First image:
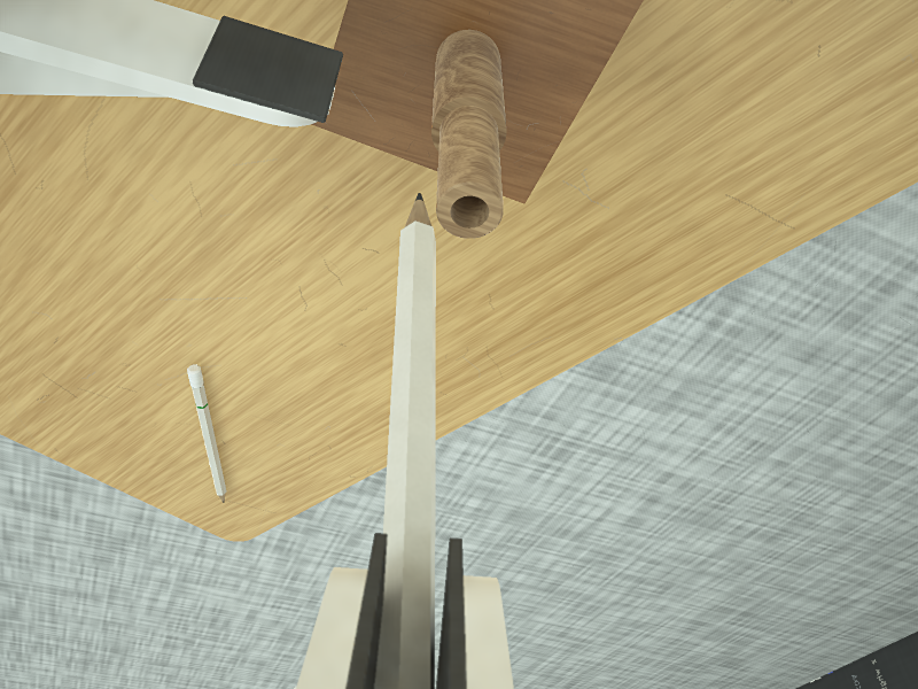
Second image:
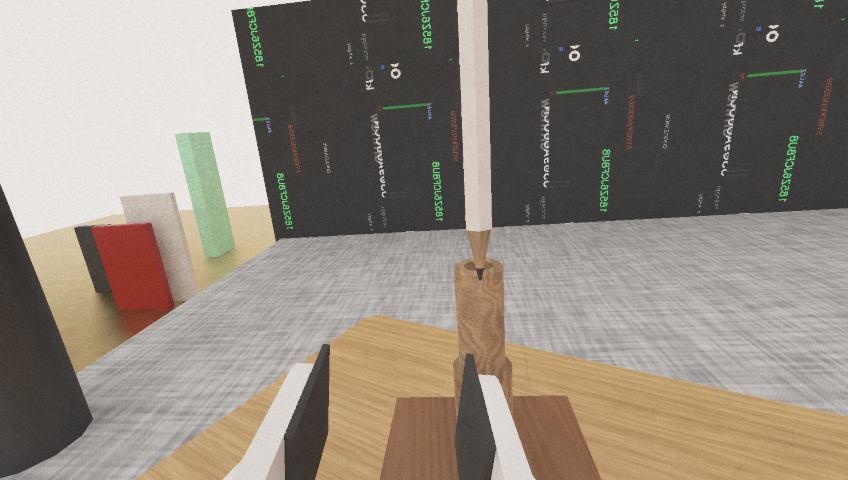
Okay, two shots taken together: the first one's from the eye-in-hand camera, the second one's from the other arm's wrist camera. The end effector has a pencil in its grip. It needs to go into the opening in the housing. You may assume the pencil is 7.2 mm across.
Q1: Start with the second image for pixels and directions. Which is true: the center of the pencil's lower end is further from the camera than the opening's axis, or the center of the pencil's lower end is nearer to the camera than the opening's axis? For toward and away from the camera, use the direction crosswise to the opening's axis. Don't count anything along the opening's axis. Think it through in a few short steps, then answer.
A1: The second image: leading end at [480, 279], opening at [478, 265]
The first image: leading end at [419, 194], opening at [469, 212]
Let g be the gap along the axis, d the offset away from the second image's camera, and s the offset to the right in the second image
s ≈ 0.4 mm
In the second image it looks -3.7 mm out along the axis: 0.94 g + 0.35 d = -3.7
In the first image it looks -10.1 mm across the axis (right is positive): 0.89 d - 0.45 s = -10.1
Solving: g = 0.2 mm, d = -11.1 mm
So: nearer

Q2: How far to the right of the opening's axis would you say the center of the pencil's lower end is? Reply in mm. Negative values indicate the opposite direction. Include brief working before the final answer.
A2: Leading end at [480, 279], opening at [478, 265]
Gap along the axis ≈ 0.2 mm
Pushed straight in, it lands at [480, 280]
Its miss has a component of 1.4 px to the right
Scale that way ≈ 3.73 px/mm
Offset = 1.4 / 3.73 = 0.4 mm
So: 0.4

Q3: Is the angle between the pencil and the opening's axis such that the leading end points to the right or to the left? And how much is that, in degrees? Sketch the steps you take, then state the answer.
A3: Leading end at [480, 279]
50 mm back along its center line: [474, 70]
If it were straight, that would be at [471, 69]
The difference has a component of 2.1 px to the right
At about 4.55 px/mm, that's 2.1 / 4.55 = 0.5 mm
Its back end leans asin(0.5 / 50) = 1° that way, so its leading end points to the left
So: 1 degree left

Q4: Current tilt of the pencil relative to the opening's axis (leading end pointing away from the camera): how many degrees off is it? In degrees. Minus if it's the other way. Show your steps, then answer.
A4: If it were straight, the pencil would be seen about 68° from end-on
It's seen about 69° from end-on
Its back end leans 69 - 68 = 1° further from the camera, so its leading end points nearer to the camera
So: -1

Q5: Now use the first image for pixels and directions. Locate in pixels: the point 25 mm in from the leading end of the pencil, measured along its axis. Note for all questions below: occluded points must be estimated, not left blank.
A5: [417, 275]

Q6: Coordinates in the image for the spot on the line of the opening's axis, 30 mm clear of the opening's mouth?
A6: [470, 310]

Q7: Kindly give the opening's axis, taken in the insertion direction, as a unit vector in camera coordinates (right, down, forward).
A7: [0.00, -0.71, 0.70]

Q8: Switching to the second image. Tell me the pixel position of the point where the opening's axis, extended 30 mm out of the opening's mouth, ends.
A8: [473, 158]

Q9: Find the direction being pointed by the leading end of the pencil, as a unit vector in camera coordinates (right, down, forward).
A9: [0.07, 0.96, 0.26]

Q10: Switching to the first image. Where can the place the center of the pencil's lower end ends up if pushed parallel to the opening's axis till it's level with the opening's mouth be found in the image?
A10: [419, 193]

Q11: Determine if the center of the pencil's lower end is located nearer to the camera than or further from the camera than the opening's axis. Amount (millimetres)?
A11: 4.0 mm nearer

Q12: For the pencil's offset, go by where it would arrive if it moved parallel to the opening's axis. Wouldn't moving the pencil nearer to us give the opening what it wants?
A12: No
